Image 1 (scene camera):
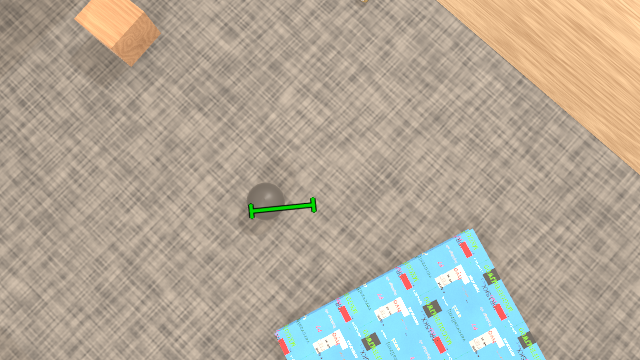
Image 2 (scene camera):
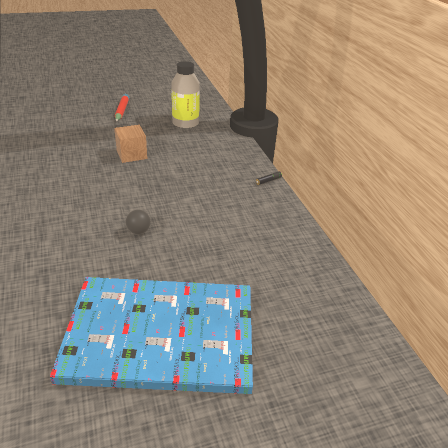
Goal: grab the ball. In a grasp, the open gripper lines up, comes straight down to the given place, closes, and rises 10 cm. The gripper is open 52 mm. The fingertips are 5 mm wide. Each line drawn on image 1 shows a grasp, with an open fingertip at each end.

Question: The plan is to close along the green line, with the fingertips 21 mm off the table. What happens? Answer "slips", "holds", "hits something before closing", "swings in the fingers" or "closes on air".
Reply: hits something before closing
